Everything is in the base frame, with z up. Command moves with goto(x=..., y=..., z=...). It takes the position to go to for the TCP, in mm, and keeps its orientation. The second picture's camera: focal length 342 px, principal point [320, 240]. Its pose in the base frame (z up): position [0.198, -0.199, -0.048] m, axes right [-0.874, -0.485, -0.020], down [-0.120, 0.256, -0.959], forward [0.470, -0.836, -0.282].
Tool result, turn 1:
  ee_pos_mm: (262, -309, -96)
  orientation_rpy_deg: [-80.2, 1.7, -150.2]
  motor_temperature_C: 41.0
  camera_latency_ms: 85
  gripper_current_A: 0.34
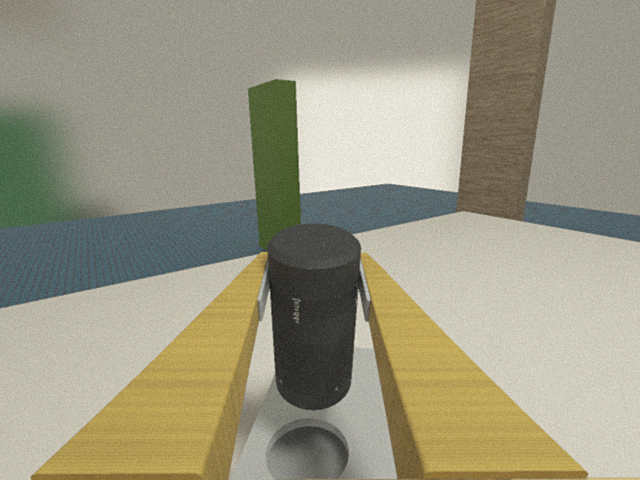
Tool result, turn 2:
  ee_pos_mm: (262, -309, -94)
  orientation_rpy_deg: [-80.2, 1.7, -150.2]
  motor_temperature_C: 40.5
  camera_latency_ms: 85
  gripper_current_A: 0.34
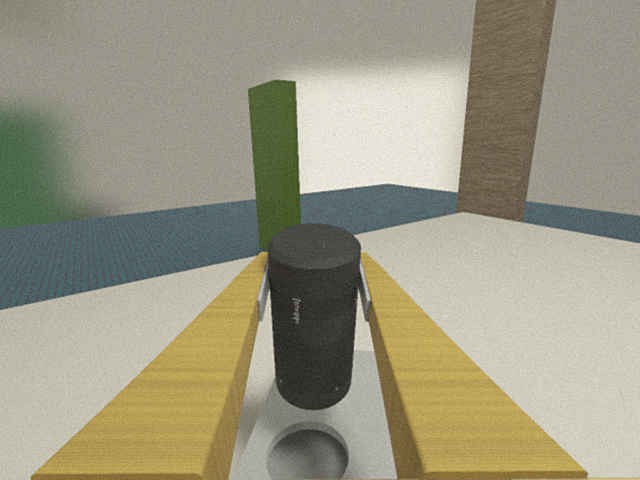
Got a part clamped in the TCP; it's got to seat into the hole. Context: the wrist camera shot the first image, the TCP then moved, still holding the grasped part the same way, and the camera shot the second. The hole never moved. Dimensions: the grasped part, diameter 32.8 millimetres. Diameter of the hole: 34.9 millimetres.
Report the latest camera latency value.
85 ms
